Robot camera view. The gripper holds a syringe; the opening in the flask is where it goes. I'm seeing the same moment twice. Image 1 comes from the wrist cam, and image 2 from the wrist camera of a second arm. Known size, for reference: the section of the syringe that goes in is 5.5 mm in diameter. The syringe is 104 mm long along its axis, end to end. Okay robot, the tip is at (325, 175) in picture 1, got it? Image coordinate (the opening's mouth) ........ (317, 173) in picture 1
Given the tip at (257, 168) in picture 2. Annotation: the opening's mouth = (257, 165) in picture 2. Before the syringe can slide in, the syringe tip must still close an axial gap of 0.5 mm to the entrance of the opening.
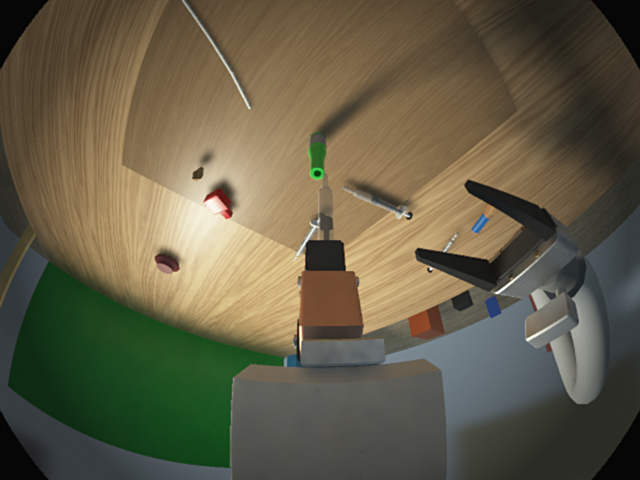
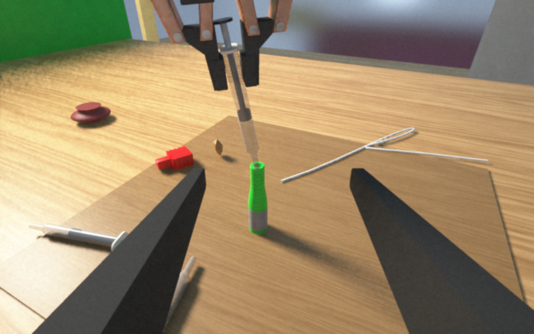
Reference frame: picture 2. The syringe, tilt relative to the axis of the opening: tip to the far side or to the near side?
far side
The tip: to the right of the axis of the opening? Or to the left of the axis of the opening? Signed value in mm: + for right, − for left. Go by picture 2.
0
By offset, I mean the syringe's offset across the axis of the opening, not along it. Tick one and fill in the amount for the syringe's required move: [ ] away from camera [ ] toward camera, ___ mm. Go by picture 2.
Away from camera, 6 mm
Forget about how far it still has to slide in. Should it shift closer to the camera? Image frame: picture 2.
No
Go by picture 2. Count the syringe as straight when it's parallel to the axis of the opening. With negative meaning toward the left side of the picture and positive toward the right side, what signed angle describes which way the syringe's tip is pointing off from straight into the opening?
+10°
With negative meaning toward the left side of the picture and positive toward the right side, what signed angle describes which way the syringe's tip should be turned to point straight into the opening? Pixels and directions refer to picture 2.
-10°
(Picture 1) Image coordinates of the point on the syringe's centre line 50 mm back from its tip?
(326, 230)
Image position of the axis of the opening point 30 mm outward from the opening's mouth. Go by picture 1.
(317, 197)
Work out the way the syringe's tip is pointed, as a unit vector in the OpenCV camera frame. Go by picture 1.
[0.00, -0.86, 0.51]
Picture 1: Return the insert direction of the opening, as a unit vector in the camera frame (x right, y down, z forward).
[-0.01, -0.76, 0.65]
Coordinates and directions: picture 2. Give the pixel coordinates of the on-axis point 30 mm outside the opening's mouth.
(256, 130)
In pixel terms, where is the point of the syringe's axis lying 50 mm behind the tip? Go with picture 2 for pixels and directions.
(242, 107)
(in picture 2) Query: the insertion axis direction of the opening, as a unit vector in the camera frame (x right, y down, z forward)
[0.00, 0.84, 0.54]
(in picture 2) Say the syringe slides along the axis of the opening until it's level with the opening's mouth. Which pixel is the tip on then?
(257, 169)
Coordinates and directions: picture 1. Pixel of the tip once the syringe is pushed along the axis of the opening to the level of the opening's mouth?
(325, 175)
